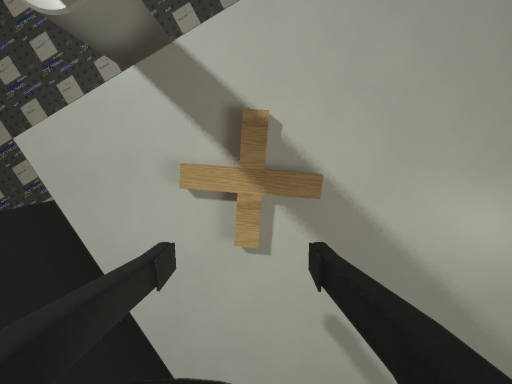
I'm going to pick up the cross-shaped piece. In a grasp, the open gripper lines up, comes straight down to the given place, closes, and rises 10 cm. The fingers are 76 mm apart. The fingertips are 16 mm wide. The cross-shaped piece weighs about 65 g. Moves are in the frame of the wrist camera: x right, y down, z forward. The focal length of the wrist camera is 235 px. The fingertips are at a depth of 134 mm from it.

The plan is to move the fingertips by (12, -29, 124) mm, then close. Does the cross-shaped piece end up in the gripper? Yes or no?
No
